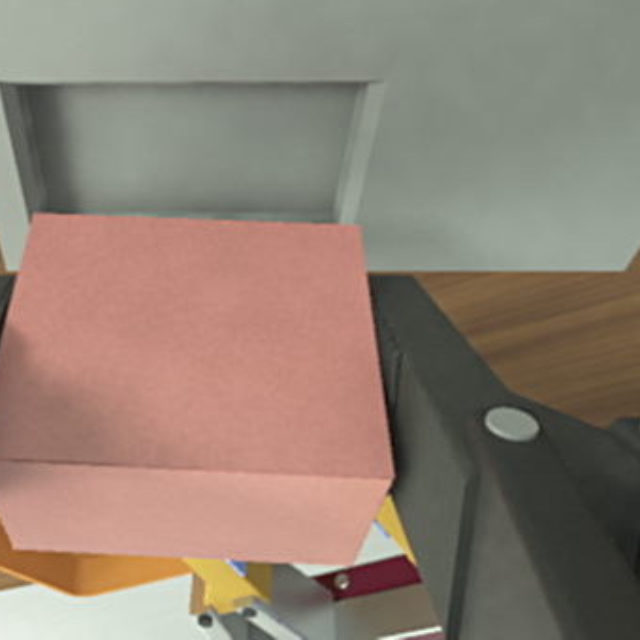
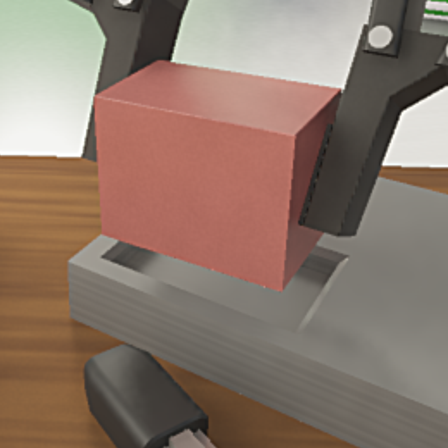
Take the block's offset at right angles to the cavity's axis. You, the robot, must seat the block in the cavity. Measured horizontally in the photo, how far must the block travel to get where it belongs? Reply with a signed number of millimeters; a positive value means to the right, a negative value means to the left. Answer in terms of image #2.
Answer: +3.6 mm

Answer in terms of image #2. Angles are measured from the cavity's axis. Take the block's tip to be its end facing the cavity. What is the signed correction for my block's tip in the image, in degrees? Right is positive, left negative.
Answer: -3°

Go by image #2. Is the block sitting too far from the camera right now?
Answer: No
